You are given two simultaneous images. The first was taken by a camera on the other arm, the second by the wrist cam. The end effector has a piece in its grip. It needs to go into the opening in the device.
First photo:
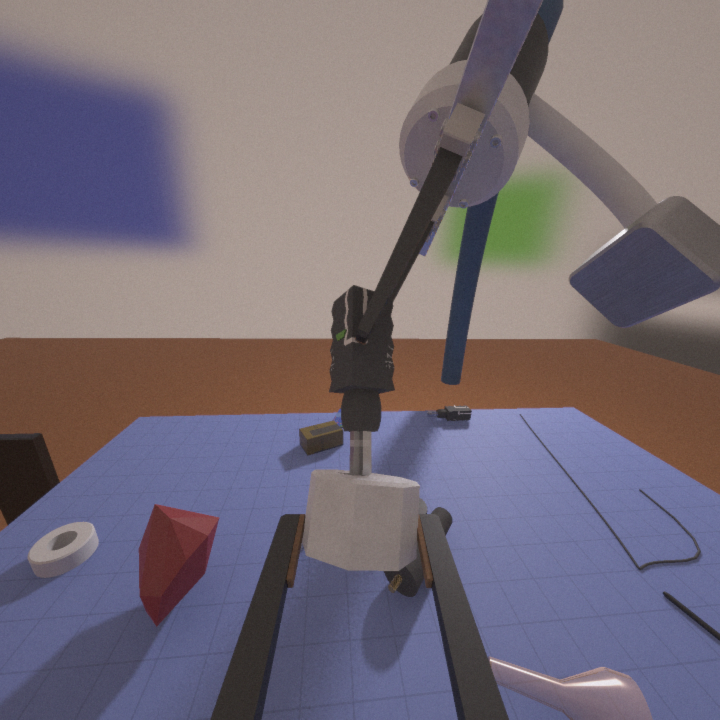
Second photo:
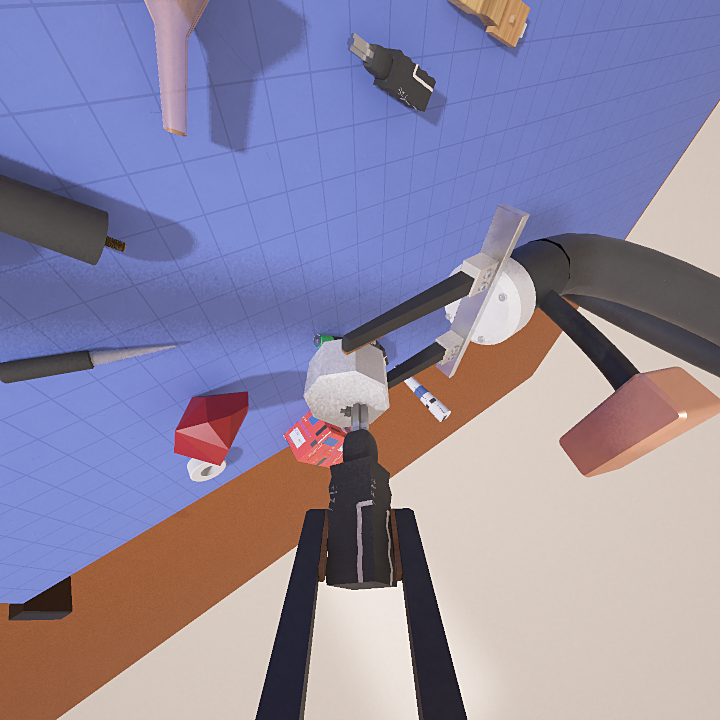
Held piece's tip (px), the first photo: (360,474)
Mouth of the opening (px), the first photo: (348,473)
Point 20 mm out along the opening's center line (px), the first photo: (354,419)
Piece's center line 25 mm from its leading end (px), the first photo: (361,403)
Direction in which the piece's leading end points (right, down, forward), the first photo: [-0.01, 0.97, -0.24]
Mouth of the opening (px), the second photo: (348,411)
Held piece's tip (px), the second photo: (359,407)
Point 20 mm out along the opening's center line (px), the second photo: (347,448)
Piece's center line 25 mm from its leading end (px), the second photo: (360,458)
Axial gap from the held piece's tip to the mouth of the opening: 0.5 mm
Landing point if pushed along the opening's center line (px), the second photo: (359,406)
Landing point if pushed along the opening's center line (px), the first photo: (360,476)

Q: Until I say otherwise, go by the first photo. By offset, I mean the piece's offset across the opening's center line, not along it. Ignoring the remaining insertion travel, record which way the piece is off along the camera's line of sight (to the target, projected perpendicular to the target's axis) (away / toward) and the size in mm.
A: Toward, 4.9 mm

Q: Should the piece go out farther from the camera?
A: Yes

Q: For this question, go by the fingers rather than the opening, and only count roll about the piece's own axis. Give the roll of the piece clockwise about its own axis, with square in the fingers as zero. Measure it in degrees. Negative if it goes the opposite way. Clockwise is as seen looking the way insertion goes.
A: -27
